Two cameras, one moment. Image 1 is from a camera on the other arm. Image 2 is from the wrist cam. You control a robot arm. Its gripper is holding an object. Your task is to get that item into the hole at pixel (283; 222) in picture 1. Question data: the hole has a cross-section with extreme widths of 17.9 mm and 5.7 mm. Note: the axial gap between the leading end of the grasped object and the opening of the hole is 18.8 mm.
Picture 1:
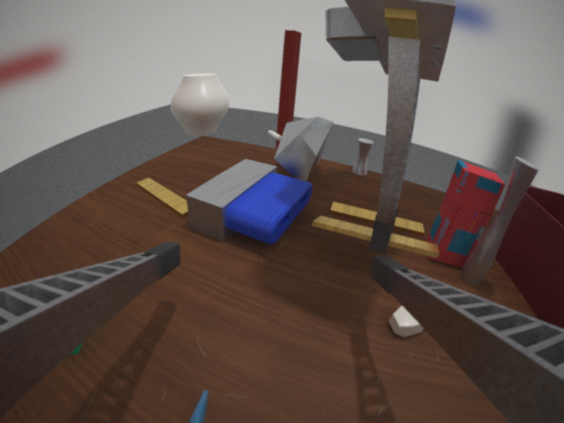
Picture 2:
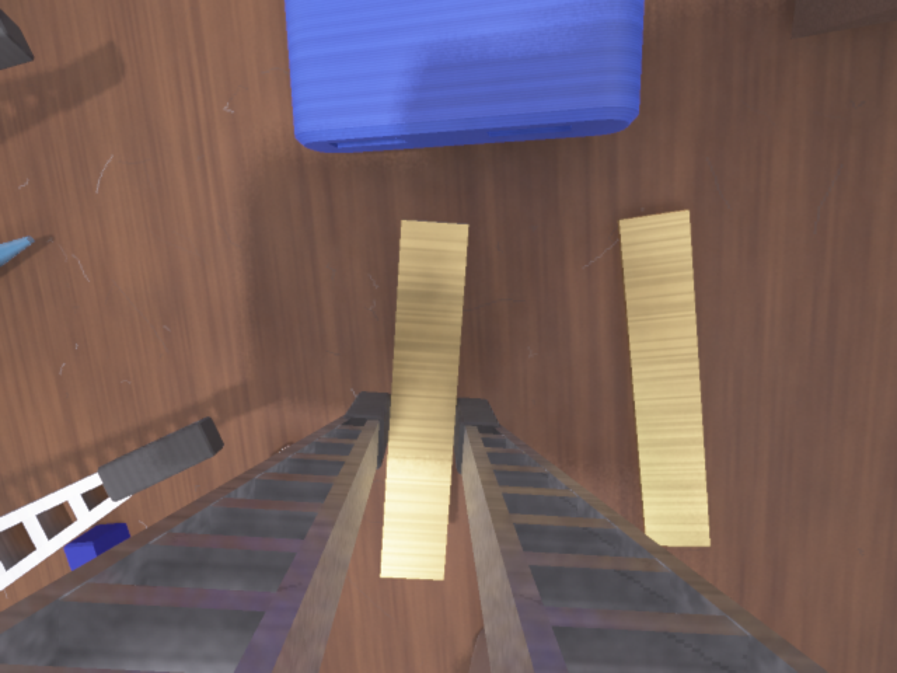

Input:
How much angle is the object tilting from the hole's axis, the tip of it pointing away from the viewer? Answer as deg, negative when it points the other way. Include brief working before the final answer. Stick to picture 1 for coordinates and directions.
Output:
If it were straight, the object would be seen about 79° from end-on
It's seen about 72° from end-on
Its tail end leans 79 - 72 = 7° toward the viewer, so its tip points away from the viewer
Answer: +7
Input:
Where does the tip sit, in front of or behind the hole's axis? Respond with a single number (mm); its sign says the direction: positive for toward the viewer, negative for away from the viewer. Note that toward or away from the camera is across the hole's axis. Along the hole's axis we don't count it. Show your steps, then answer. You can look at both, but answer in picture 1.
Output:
Picture 1: tip at x=316, y=220, hole at x=283, y=222
Picture 2: tip at x=435, y=222, hole at x=367, y=143
Let g be the gap along the axis, d the offset away from picture 1's camera, and s the offset downward in picture 1
s ≈ -8.2 mm
In picture 1 it looks 21.9 mm out along the axis: 0.95 g + 0.31 d + 0.01 s = 21.9
In picture 2 it looks 15.0 mm across the axis (right is positive): 0.97 d - 0.25 s = 15.0
Solving: g = 18.8 mm, d = 13.4 mm
Answer: -13.4
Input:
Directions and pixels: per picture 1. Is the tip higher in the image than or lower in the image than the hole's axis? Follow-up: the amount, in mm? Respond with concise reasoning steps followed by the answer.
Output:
Tip at x=316, y=220, hole at x=283, y=222
Gap along the axis ≈ 18.8 mm
Pushed straight in, it lands at x=292, y=212
Its miss has a component of 11.5 px toward the top of the picture
Scale that way ≈ 1.4 px/mm
Offset = 11.5 / 1.4 = 8.2 mm
Answer: higher, 8.2 mm
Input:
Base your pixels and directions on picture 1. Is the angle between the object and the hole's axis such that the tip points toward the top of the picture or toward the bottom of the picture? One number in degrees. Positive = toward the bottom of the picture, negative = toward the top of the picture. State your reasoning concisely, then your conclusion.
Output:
Tip at x=316, y=220
50 mm back along its center line: x=384, y=237
If it were straight, that would be at x=383, y=241
The difference has a component of 3.8 px toward the top of the picture
At about 1.47 px/mm, that's 3.8 / 1.47 = 2.6 mm
Its tail end leans asin(2.6 / 50) = 3° that way, so its tip points toward the bottom of the picture
Answer: +3
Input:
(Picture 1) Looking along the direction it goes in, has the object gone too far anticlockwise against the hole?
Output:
No
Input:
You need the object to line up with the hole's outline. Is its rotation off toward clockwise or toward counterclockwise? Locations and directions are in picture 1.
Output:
It's off toward clockwise.
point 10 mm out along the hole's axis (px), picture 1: x=297, y=226
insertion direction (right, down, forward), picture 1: [-0.91, -0.29, 0.31]
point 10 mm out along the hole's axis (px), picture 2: x=369, y=187
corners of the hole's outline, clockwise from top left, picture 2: x=327, y=143, x=400, y=138, x=407, y=142, x=337, y=147
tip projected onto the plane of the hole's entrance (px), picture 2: x=433, y=139
